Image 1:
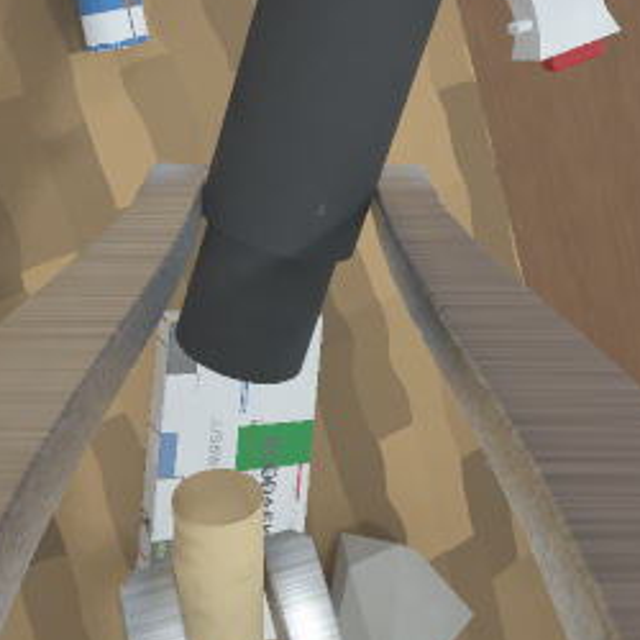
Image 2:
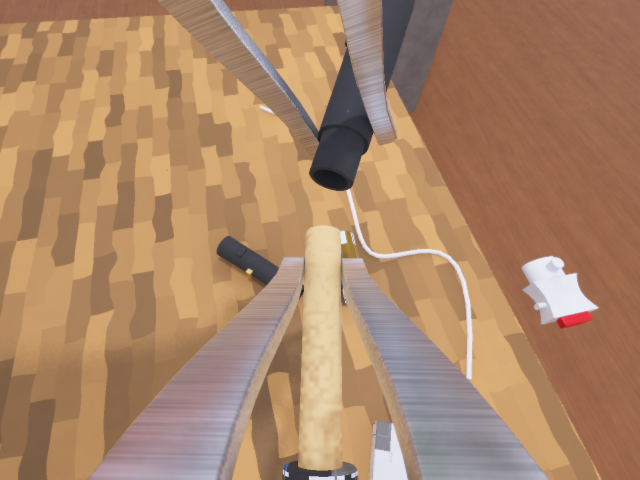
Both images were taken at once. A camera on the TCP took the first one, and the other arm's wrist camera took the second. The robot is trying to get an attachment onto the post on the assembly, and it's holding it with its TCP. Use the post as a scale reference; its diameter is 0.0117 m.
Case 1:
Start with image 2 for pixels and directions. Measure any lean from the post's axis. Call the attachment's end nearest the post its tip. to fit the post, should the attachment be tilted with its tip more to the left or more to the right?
right

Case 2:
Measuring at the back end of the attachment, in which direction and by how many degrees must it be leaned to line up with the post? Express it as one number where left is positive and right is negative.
+16.1°

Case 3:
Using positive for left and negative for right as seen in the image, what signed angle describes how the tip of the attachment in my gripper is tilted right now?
16.1°

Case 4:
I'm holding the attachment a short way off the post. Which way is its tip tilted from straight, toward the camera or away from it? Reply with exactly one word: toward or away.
away

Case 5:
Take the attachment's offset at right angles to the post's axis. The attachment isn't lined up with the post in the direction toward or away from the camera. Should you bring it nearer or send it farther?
Farther

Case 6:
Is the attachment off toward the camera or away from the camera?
toward the camera

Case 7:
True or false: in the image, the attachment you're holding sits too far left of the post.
False
